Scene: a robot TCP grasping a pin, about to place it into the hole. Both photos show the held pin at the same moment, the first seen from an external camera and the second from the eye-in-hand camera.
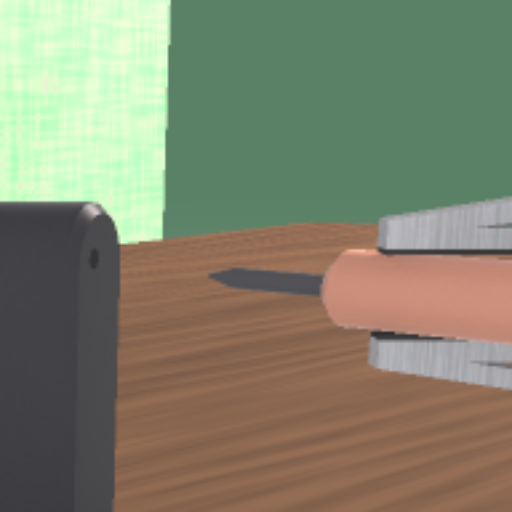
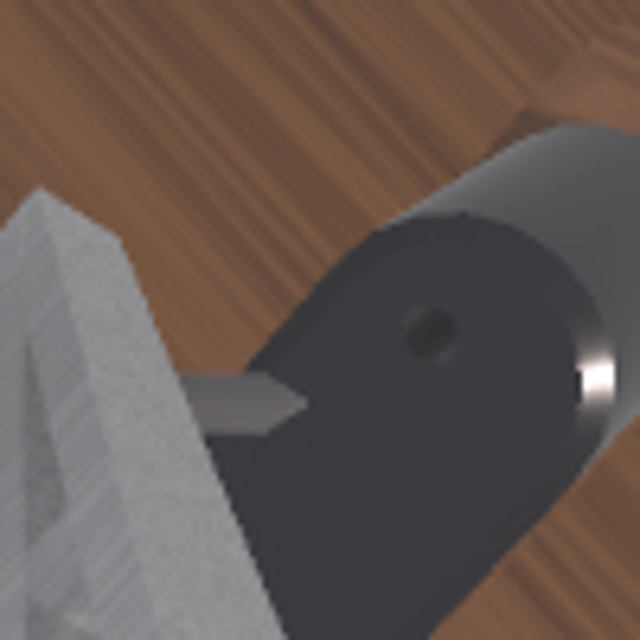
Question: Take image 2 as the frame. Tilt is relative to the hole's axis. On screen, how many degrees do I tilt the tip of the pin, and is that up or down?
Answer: 11°, up
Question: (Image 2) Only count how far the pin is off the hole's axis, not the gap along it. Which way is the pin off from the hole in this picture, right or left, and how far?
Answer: Left, 2 mm
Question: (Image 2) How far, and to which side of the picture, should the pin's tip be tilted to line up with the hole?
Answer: 14° to the left
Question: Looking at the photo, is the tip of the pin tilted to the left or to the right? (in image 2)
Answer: To the right.
